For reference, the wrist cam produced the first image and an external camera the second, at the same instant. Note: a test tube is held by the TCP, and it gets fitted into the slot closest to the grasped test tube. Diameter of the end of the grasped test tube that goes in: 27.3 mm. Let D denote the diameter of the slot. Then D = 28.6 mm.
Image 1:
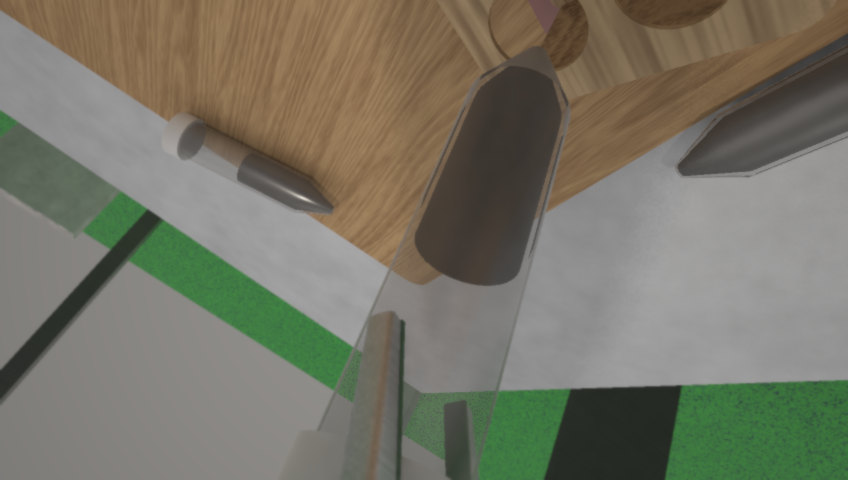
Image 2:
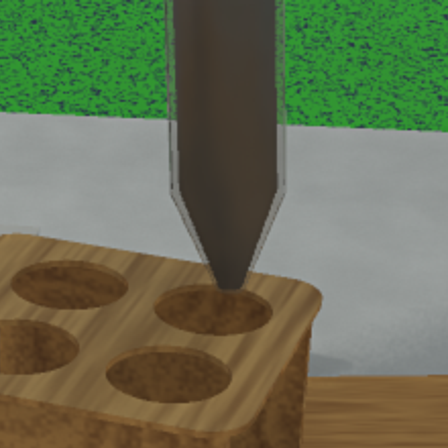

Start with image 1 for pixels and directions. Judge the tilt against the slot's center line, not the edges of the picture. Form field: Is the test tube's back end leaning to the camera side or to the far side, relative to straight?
The back end leans 3° to the camera side.
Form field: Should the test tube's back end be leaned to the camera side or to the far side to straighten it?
The back end should be leaned 3° to the far side.
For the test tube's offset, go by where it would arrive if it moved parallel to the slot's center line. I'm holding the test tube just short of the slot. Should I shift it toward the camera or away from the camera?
I should shift it toward the camera.
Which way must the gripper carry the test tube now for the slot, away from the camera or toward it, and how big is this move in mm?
Toward the camera, 6 mm.
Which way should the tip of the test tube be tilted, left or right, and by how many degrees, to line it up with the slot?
Right, 5 degrees
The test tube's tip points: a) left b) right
a
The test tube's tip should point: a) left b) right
b
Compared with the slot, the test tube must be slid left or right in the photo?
Left
